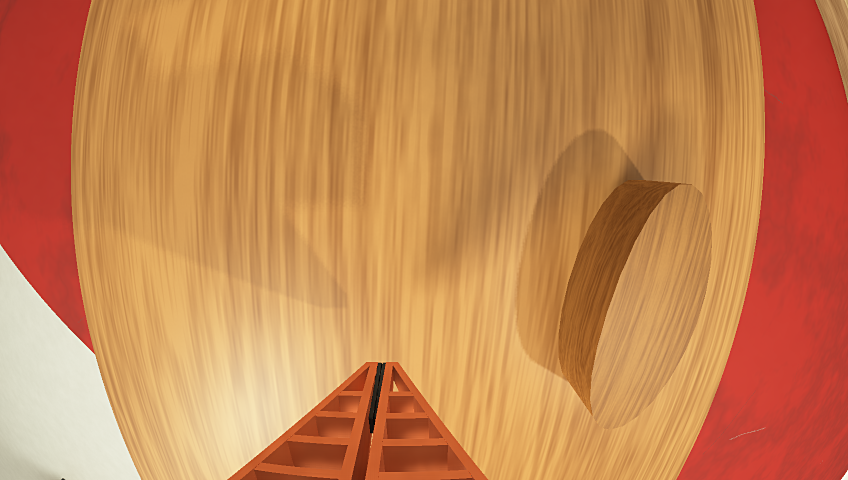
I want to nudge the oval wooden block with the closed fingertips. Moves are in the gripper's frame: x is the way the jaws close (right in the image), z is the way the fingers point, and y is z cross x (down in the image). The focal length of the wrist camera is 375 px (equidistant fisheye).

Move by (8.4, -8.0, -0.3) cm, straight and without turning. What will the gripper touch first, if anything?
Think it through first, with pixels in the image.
Path of the gripper's tip: (382, 369) to (671, 89)
Height above the table: 2.5 cm to 2.8 cm
Nothing is in the way.
Answer: Nothing

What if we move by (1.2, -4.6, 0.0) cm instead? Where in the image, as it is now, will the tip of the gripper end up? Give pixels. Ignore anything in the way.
(423, 204)

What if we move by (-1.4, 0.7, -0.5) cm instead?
(334, 398)

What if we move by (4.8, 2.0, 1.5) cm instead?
(526, 390)

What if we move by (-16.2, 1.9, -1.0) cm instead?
(29, 375)

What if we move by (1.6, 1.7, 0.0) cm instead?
(438, 415)

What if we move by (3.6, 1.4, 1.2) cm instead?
(497, 382)

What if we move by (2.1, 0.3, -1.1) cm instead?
(462, 397)
